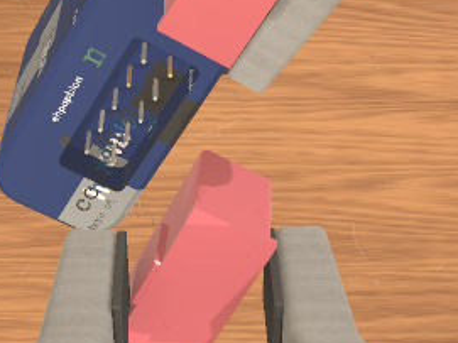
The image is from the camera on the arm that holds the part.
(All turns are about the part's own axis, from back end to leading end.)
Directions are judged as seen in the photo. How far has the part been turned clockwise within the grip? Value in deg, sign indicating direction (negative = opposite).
+28
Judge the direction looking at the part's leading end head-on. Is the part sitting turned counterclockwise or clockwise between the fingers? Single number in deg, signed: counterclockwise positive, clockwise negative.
+28
